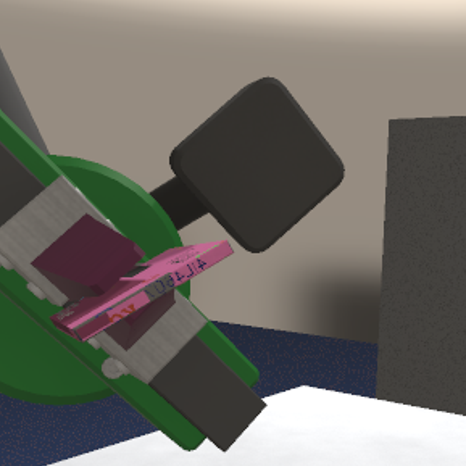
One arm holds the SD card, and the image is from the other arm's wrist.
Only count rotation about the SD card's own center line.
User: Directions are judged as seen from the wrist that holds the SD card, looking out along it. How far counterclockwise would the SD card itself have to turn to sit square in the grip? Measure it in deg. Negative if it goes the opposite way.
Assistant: -13.6
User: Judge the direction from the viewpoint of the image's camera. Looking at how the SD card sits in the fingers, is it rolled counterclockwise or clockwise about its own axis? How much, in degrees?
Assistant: clockwise, 13.6°
